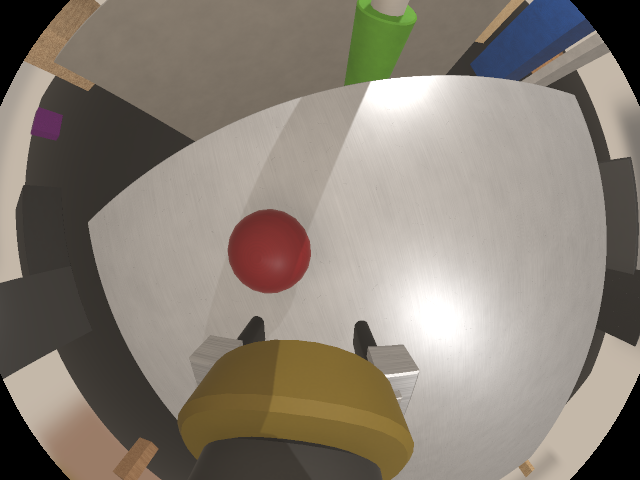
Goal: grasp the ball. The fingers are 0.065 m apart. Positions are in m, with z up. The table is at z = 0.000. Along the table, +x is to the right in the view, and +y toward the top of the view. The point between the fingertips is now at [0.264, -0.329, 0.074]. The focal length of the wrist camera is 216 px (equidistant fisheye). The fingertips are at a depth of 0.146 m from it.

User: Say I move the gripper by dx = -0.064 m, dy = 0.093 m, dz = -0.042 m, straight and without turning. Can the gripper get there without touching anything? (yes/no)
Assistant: no

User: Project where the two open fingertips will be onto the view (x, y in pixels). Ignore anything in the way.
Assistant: [208, 208] and [274, 207]

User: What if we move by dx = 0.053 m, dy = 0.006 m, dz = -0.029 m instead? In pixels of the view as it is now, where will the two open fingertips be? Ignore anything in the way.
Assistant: [335, 310] and [407, 308]

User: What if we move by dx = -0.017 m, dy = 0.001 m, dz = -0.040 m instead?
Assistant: [258, 308] and [328, 312]

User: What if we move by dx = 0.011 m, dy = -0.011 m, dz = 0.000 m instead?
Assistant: [280, 343] and [366, 345]

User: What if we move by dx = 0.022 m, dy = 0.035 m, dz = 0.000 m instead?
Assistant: [291, 286] and [386, 287]
